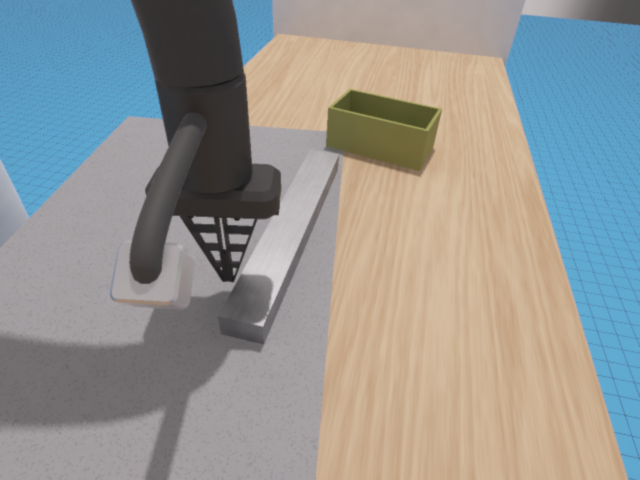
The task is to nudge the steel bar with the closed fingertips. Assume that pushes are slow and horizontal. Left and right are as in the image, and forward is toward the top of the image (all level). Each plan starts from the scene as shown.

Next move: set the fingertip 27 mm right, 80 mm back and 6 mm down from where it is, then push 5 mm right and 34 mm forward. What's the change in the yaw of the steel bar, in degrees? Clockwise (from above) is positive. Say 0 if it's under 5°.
0

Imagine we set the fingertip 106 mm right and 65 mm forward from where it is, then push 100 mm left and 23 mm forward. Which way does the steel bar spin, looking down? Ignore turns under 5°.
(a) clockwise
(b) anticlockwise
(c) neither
a

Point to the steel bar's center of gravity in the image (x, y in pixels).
(292, 225)

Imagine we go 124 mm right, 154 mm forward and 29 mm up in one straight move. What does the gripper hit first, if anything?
The steel bar

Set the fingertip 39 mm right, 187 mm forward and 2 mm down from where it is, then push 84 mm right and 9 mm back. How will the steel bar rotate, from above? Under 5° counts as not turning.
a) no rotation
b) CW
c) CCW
b

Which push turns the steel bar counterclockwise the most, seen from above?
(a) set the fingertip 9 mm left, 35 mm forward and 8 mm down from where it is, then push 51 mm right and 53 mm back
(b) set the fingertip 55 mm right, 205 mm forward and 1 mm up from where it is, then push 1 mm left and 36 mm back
(a)

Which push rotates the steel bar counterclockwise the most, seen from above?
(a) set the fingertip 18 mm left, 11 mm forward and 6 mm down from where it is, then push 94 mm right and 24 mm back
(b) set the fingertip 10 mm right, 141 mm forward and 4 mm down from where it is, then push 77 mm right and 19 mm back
(a)

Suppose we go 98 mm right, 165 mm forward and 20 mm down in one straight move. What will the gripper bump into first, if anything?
The steel bar
